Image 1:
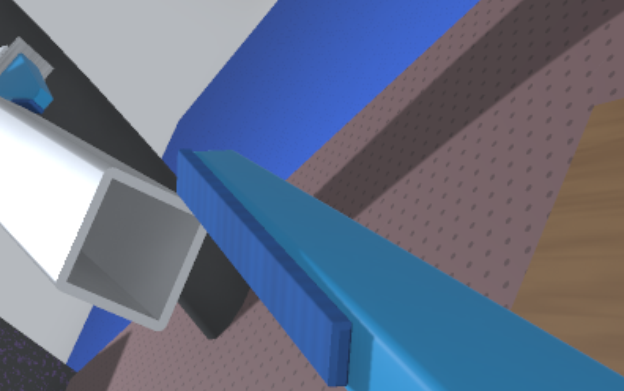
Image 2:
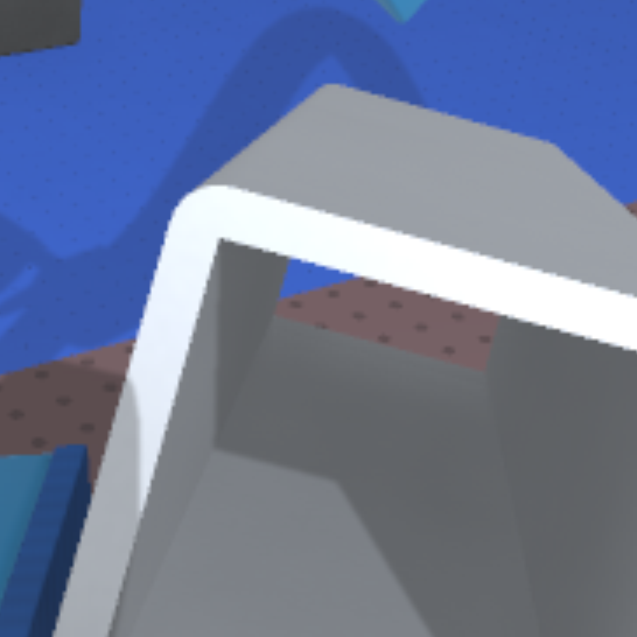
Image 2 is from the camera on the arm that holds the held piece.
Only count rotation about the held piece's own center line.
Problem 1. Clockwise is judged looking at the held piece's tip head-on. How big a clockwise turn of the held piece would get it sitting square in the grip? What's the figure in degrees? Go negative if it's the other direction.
18

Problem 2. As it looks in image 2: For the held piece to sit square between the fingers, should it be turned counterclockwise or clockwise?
counterclockwise

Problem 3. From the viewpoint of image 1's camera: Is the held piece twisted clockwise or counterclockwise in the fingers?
counterclockwise
